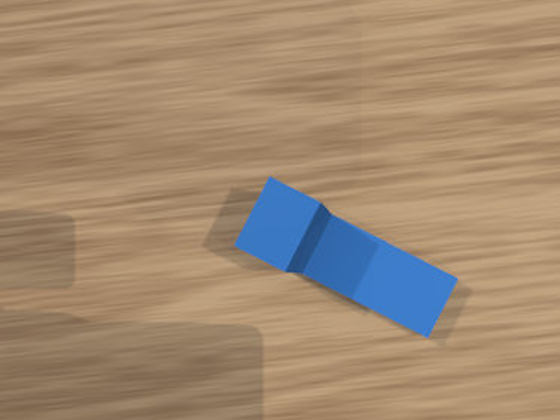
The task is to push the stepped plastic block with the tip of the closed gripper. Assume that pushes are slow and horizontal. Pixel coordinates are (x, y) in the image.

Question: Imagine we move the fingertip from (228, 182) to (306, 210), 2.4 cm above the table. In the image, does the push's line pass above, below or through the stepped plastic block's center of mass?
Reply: Above it

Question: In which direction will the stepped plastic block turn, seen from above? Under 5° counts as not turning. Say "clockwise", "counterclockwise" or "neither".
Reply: clockwise
